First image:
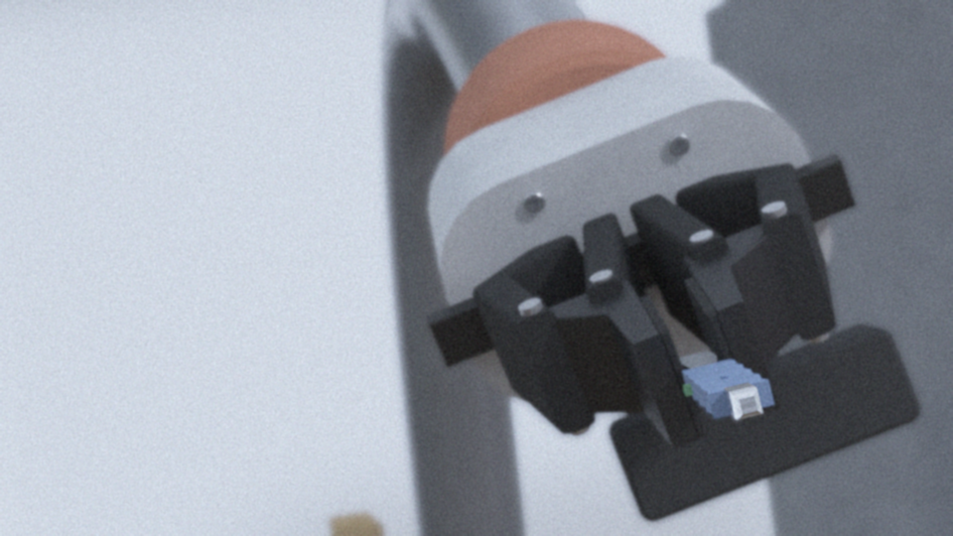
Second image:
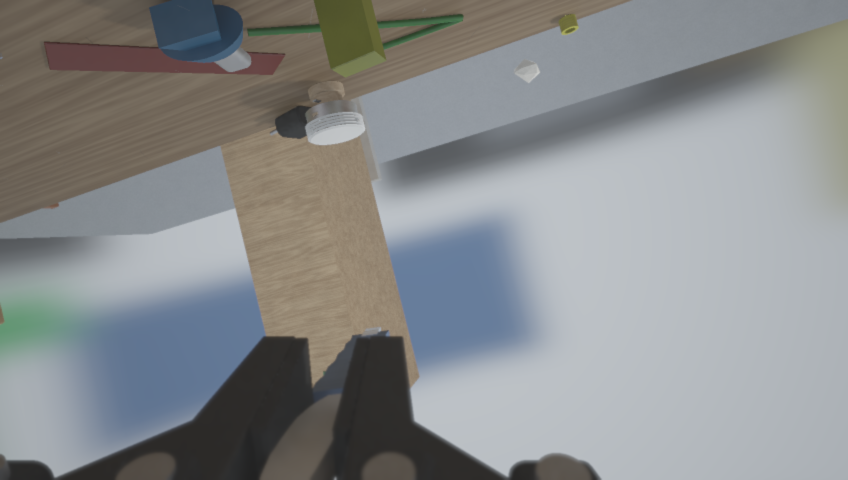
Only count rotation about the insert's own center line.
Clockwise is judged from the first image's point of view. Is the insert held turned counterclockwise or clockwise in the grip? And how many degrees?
8° clockwise

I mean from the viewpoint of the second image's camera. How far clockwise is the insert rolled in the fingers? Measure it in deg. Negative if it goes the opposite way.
-8
